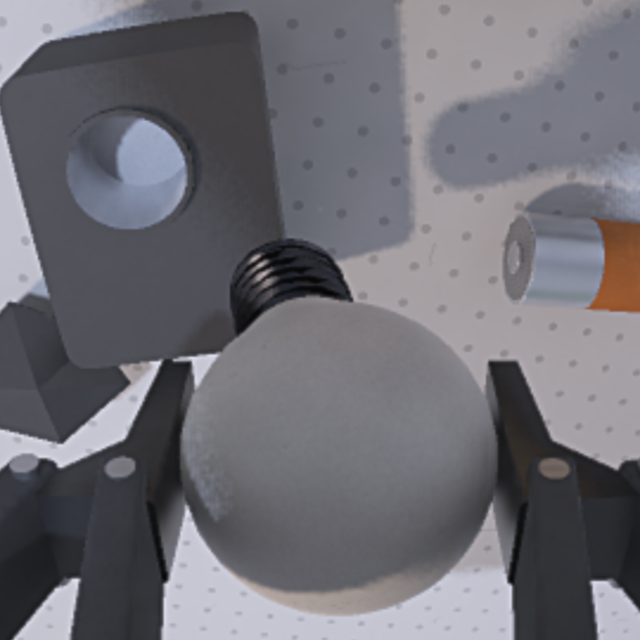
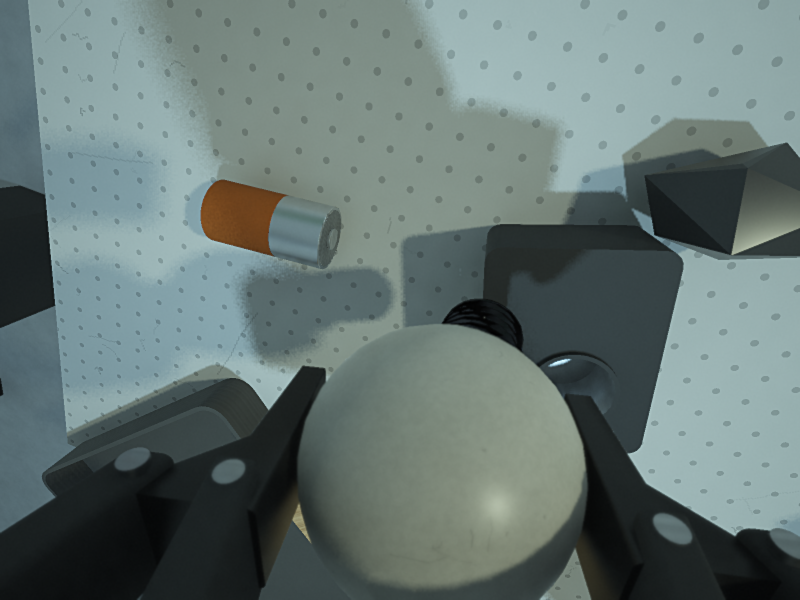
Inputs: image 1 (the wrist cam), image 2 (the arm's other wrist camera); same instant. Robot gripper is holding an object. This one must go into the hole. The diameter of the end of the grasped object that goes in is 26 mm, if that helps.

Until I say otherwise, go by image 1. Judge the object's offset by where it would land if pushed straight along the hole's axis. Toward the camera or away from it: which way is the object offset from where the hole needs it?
Away
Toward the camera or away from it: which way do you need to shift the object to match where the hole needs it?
Toward
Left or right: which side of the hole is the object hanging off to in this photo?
right
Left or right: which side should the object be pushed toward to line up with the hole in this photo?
left
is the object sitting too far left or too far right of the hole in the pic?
too far right
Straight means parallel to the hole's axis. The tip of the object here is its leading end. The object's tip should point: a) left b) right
b
